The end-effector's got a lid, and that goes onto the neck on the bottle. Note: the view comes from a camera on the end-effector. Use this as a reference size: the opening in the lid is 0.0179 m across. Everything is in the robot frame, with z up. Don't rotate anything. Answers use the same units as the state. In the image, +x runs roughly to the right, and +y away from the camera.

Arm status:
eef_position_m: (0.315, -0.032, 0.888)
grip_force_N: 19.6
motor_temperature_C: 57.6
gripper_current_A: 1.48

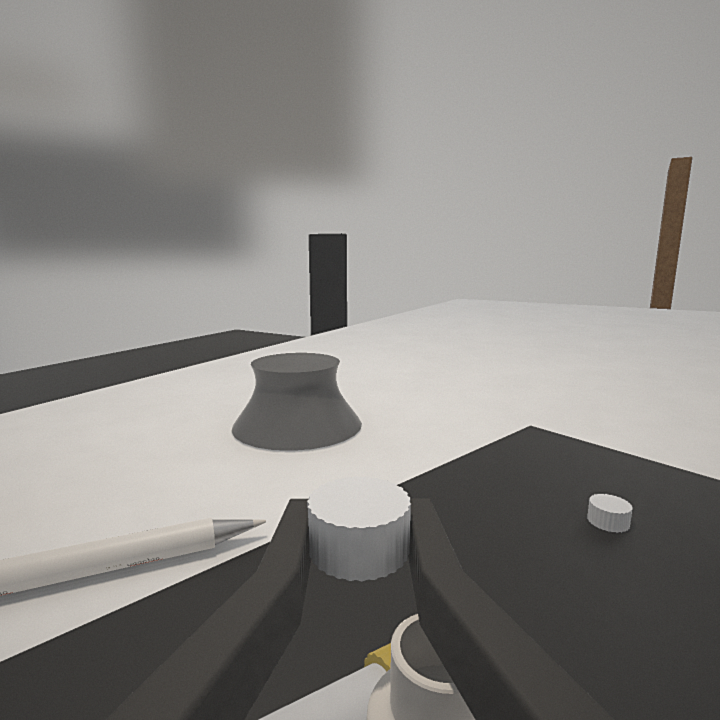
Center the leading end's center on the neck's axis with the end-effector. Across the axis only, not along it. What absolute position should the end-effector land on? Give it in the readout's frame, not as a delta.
(0.327, -0.055, 0.888)
